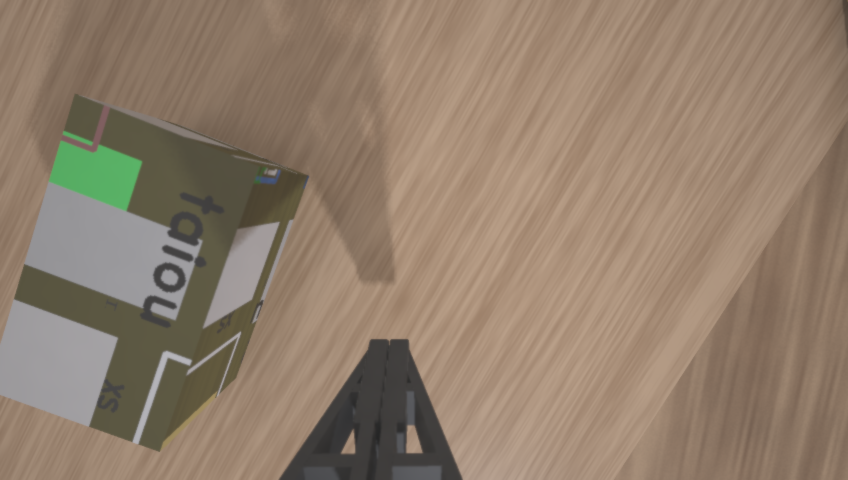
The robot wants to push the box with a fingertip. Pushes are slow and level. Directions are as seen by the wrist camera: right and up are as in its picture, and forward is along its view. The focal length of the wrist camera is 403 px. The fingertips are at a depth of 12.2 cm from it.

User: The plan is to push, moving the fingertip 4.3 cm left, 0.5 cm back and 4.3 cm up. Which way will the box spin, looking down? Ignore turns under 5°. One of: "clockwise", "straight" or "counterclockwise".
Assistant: counterclockwise
